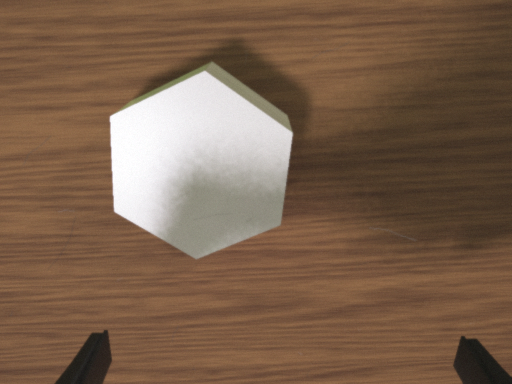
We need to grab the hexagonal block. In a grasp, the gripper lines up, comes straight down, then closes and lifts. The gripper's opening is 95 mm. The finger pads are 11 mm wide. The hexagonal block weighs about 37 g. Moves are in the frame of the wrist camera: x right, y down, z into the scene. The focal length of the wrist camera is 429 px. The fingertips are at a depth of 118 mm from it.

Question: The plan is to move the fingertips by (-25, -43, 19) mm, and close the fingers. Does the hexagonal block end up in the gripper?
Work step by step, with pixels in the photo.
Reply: Open fingertips: (49, 187) and (349, 193)
Their height above the table: 6 mm
Way in: clear.
The fingers overlap it by 14 mm from their tips.
Width at the pads: 47 mm
Once gripped, the pads press on it head-on.
Weight: about 37 g
Center of mass: (204, 161), 12 mm horizontally from the middle of where it's gripped
The pads can hold that.
Answer: Yes.

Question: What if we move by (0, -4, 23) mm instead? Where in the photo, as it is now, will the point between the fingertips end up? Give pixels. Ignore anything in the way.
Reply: (279, 309)

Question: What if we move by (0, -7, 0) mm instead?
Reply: (284, 321)

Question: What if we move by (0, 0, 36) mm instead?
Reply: (277, 311)

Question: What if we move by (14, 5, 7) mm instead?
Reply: (330, 358)

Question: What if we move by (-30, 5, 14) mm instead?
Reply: (181, 349)
